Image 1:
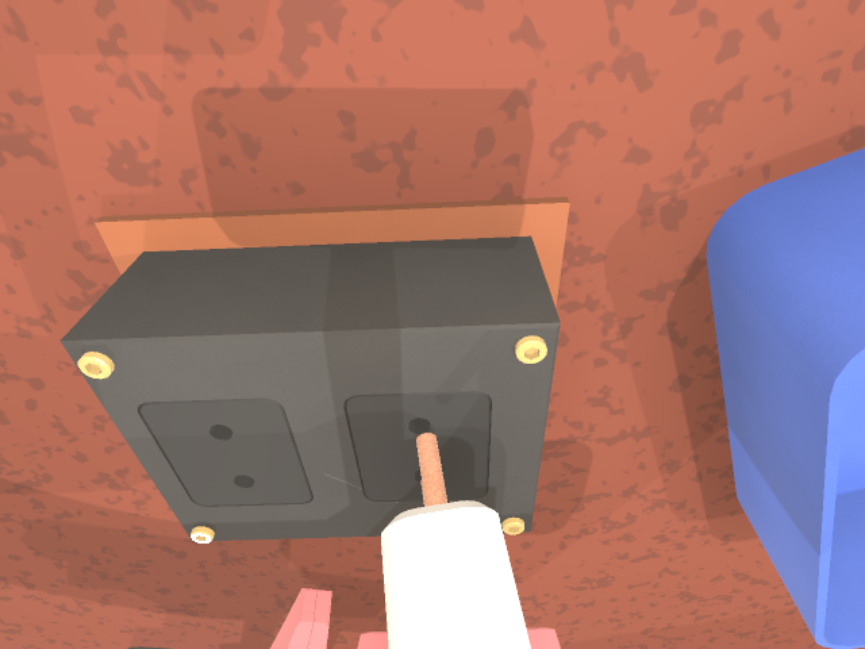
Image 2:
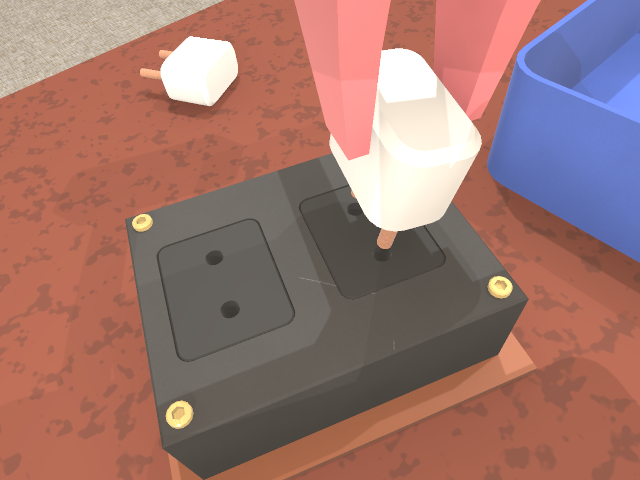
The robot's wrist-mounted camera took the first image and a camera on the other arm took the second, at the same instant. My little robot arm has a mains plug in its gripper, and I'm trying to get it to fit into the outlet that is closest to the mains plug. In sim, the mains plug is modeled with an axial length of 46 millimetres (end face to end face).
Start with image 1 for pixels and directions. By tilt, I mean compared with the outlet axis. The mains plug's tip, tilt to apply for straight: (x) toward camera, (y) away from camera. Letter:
y
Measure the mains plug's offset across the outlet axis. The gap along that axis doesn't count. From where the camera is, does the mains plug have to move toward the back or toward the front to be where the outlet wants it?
back
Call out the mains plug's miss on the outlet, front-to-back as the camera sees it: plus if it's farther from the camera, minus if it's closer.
-2 mm
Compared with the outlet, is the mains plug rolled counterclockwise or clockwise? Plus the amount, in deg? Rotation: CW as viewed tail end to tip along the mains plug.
0.0°
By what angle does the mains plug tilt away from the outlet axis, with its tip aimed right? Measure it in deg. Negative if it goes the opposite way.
-8.4
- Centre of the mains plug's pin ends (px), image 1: (427, 458)
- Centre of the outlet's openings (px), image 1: (422, 452)
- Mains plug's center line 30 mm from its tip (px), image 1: (449, 600)
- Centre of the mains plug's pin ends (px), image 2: (370, 218)
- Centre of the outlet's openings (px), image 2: (368, 230)
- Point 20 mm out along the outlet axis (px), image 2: (368, 183)
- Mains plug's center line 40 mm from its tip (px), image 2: (405, 115)
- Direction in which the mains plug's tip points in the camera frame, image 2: [-0.11, 0.55, 0.83]
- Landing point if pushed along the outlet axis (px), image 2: (370, 224)
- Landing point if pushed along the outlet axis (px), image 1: (427, 447)
